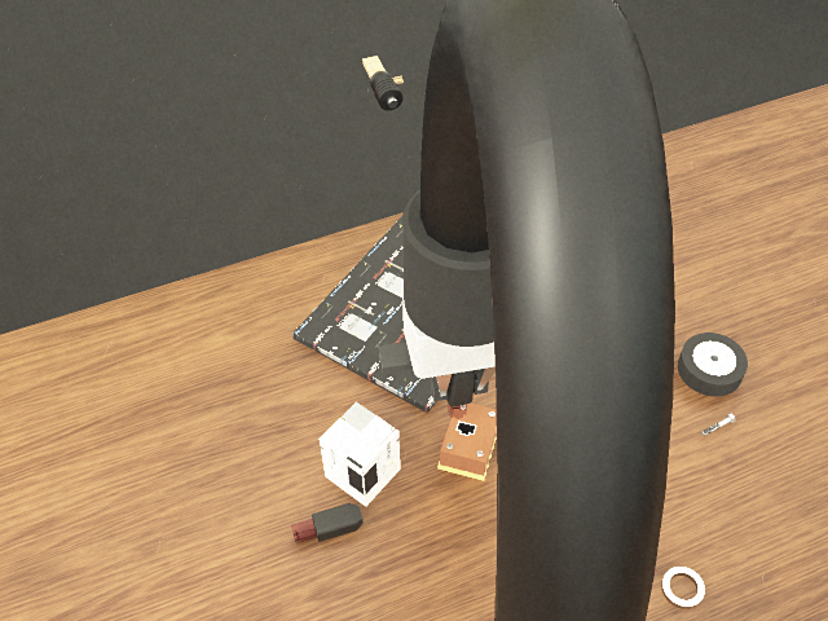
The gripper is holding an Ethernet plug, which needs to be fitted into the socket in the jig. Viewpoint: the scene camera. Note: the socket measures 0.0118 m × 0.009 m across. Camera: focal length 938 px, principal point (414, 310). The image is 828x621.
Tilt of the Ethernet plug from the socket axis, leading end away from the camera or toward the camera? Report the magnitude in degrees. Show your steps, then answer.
If it were straight, the Ethernet plug would be seen about 37° from end-on
It's seen about 42° from end-on
Its tail end leans 42 - 37 = 5° away from the camera, so its leading end points toward the camera
=> 5° toward

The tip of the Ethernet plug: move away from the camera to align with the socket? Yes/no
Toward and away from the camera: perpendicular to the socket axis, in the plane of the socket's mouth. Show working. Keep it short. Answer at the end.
Leading end at (456, 413), socket at (466, 427)
Gap along the axis ≈ 21.9 mm
Pushed straight in, it lands at (455, 431)
Its miss has a component of 4.6 px toward the camera
Scale that way ≈ 1.15 px/mm
Offset = 4.6 / 1.15 = 4.0 mm
=> Yes

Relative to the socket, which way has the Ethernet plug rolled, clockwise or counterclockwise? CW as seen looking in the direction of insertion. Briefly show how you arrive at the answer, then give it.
Across its leading end, its midline runs from (449, 414) to (464, 411)
Matched to the socket, that would run from (448, 411) to (464, 415)
So it's rolled about 36° counterclockwise
=> Counterclockwise

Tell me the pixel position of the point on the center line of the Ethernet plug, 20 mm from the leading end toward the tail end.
(458, 393)

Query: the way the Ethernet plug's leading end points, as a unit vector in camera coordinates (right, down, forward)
[-0.04, 0.74, 0.67]
